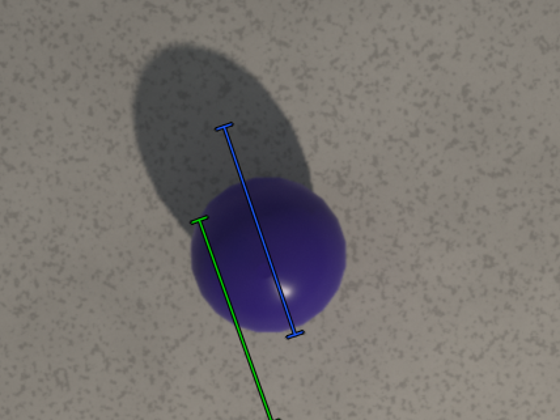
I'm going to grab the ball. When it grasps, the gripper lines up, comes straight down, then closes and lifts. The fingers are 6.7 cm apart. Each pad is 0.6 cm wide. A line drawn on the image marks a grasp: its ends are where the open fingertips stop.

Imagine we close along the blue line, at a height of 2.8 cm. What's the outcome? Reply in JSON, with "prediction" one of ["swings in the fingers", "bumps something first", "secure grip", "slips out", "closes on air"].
{"prediction": "secure grip"}
